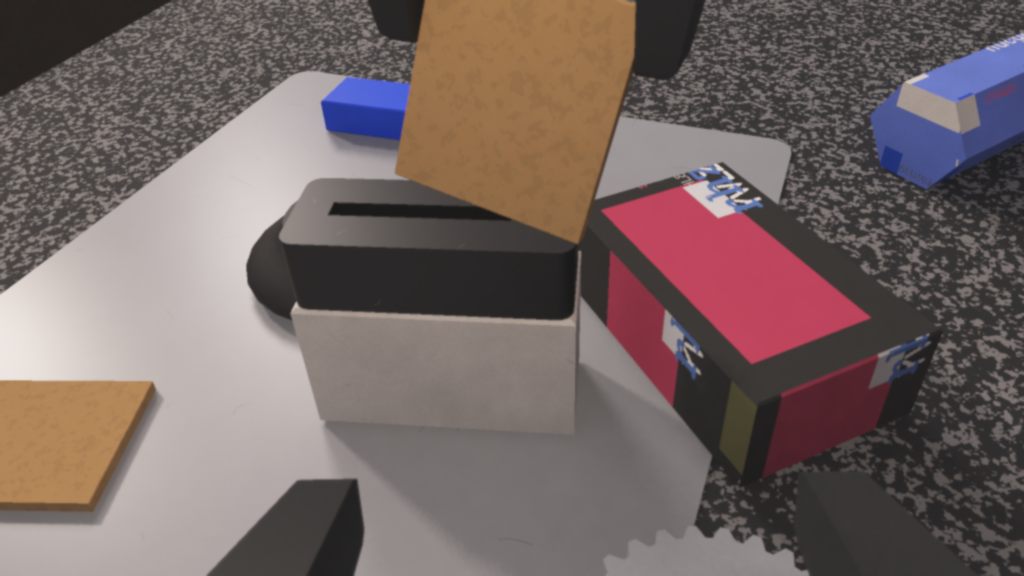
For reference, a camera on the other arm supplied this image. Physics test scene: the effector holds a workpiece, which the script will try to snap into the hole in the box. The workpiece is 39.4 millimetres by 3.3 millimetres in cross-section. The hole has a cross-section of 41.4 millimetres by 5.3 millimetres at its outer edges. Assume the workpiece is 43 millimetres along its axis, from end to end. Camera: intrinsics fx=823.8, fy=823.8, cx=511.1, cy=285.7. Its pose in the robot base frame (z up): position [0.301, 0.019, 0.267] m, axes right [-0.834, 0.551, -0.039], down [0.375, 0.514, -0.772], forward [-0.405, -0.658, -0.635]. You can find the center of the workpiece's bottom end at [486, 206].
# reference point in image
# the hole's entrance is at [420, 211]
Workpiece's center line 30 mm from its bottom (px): [522, 52]
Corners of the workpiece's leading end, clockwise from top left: [394, 174], [402, 170], [582, 239], [577, 244]
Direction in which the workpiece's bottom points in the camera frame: [-0.23, 0.86, 0.45]
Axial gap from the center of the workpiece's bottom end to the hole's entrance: 1.43 cm
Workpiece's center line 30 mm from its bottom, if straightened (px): [476, 59]
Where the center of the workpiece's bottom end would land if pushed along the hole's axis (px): [490, 264]

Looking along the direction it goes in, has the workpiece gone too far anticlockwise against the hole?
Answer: No

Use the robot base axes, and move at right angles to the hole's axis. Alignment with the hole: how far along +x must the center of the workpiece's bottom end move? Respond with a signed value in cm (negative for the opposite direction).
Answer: 0.24

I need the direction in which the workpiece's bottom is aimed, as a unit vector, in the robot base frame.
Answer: [0.33, 0.02, -0.94]

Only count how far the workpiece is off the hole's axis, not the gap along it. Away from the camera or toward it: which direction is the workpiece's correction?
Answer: Away from the camera.

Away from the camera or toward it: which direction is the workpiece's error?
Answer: Toward the camera.

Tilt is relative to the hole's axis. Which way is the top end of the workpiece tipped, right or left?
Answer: It's tipped right.

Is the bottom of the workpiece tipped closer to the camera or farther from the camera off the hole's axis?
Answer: Closer

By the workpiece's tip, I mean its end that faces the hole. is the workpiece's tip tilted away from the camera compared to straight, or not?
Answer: no
